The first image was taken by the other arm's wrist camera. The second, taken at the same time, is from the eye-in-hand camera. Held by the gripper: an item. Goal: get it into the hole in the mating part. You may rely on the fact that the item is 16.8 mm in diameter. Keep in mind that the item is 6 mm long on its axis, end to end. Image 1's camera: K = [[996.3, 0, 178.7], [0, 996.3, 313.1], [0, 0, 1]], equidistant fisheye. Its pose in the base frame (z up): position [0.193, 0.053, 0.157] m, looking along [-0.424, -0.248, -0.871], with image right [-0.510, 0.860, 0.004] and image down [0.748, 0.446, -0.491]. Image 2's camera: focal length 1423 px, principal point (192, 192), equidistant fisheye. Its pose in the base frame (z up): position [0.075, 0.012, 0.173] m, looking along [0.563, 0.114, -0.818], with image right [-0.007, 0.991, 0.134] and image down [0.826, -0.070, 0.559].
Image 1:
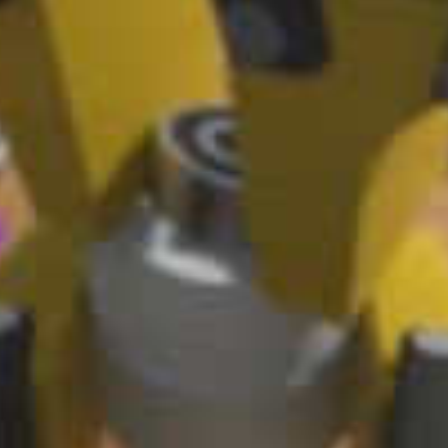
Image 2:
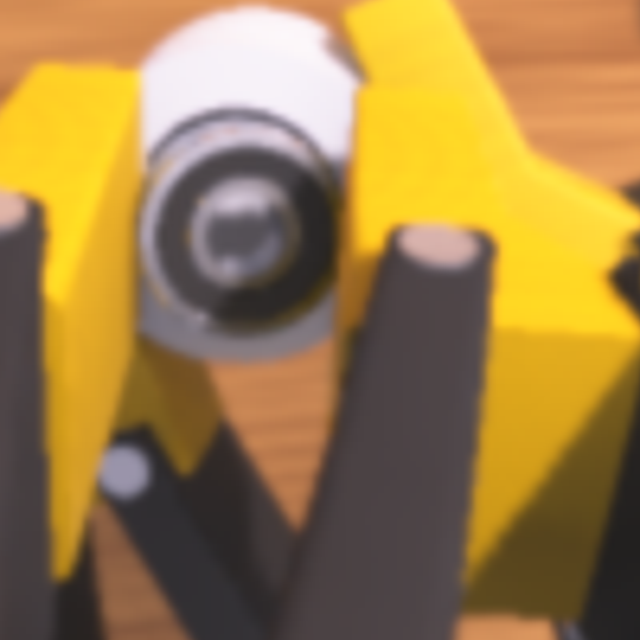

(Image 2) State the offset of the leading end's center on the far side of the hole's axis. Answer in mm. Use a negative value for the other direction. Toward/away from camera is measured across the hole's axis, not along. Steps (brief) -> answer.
Image 2: leading end at (234, 221), hole at (237, 208)
Image 1: leading end at (228, 198), hole at (228, 231)
Let g be the gap along the axis, d the offset away from image 2's camera, and s the offset to the right in image 2
s ≈ 0.1 mm
In image 2 it looks 1.1 mm out along the axis: 0.27 g + 0.96 d = 1.1
In image 1 it looks 3.1 mm out along the axis: 0.85 g - 0.39 d - 0.36 s = 3.1
Solving: g = 3.7 mm, d = 0.1 mm
So: +0.1
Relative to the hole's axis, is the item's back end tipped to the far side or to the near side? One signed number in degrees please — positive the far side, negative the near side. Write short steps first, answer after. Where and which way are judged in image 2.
Leading end at (234, 221)
10 mm back along its center line: (253, 245)
If it were straight, that would be at (224, 257)
The difference has a component of 18.4 px to the near side
At about 12.71 px/mm, that's 18.4 / 12.71 = 1.4 mm
Its back end leans asin(1.4 / 10) = 8° that way, so its leading end points to the far side
So: -8
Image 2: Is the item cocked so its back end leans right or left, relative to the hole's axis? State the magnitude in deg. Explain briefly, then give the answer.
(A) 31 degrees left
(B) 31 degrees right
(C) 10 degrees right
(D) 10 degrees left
Leading end at (234, 221)
10 mm back along its center line: (253, 245)
If it were straight, that would be at (224, 257)
The difference has a component of 24.4 px right
At about 13.31 px/mm, that's 24.4 / 13.31 = 1.8 mm
Its back end leans asin(1.8 / 10) = 10° that way, so its leading end points left
So: C
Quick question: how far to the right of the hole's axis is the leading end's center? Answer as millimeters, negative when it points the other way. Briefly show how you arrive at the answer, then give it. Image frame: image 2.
Leading end at (234, 221), hole at (237, 208)
Gap along the axis ≈ 3.8 mm
Pushed straight in, it lands at (237, 209)
Its miss has a component of 1.0 px right
Scale that way ≈ 11.84 px/mm
Offset = 1.0 / 11.84 = 0.1 mm
So: +0.1
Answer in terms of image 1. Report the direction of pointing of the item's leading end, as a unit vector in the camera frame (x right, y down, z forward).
[-0.21, 0.77, 0.61]
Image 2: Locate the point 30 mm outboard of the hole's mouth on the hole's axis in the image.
(202, 329)
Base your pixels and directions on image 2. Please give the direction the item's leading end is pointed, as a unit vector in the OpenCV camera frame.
[-0.11, -0.16, 0.98]
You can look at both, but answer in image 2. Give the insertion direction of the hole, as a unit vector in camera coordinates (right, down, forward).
[0.10, -0.25, 0.96]
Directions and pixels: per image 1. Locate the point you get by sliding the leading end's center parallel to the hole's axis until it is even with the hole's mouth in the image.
(228, 231)
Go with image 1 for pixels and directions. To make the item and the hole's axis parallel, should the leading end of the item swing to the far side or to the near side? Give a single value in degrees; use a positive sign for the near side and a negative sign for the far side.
+1
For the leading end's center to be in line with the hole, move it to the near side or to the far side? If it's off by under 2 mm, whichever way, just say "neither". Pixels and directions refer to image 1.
neither
